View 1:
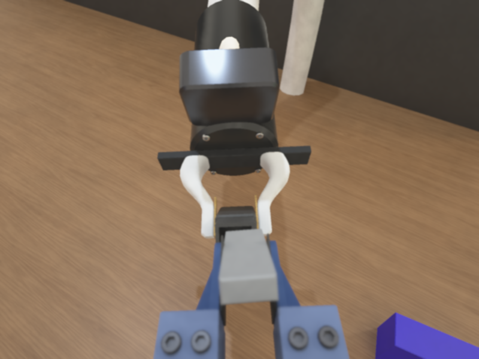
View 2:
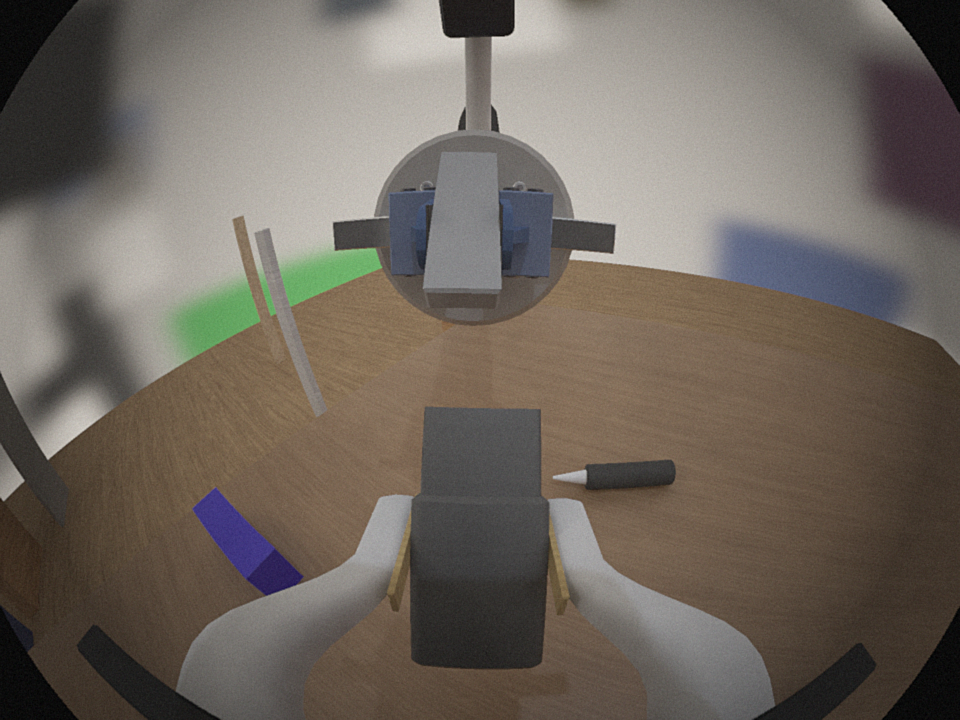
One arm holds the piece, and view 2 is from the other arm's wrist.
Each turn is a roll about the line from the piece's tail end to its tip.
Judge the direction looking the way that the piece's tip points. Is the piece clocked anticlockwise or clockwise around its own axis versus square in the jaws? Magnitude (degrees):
2 deg anticlockwise
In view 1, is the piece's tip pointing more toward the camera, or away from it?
away
